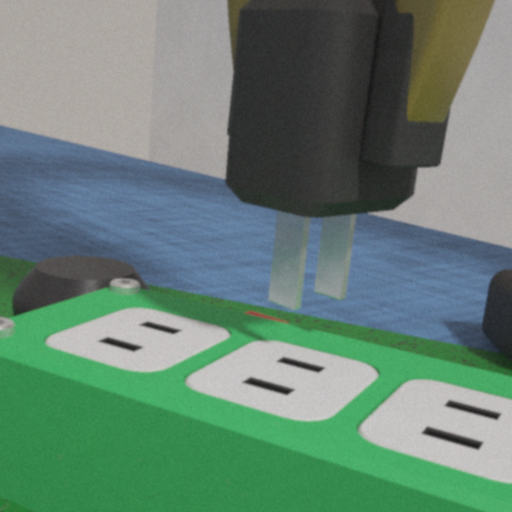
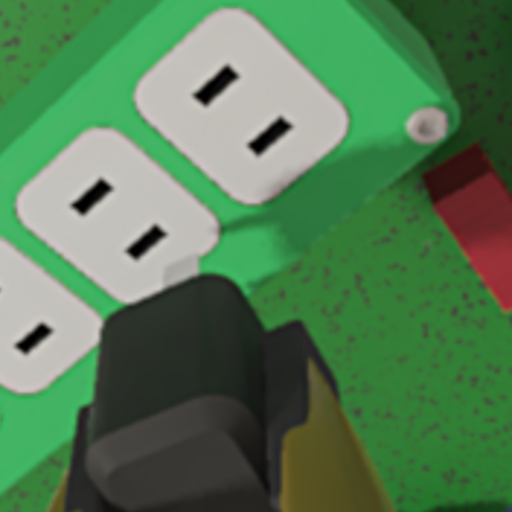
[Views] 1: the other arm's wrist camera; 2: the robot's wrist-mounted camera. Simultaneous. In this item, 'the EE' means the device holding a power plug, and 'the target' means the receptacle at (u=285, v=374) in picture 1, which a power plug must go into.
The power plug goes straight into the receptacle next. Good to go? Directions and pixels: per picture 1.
No. Roll the power plug 17° counterclockwise, as seen from its rear end. Move the power plug 2.4 mm left and 16.0 mm closer to the camera. Then guide it straight in.

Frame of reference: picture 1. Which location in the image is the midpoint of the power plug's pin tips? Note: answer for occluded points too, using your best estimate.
(307, 300)

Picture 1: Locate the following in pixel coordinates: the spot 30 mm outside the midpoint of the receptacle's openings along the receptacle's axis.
(305, 195)

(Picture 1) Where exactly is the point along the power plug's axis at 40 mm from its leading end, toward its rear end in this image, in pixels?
(333, 72)

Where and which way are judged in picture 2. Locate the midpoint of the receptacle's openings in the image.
(119, 220)

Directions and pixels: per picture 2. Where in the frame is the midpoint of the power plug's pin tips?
(200, 289)

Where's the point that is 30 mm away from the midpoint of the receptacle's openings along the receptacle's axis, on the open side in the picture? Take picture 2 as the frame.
(109, 322)

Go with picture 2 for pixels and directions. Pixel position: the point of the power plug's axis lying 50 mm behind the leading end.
(204, 503)

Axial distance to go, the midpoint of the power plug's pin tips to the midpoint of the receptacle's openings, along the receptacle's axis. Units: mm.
8.7 mm

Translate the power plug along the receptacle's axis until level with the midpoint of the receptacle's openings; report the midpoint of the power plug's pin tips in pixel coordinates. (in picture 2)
(199, 261)

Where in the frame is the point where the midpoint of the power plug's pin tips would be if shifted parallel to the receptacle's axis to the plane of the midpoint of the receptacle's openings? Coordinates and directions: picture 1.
(302, 345)
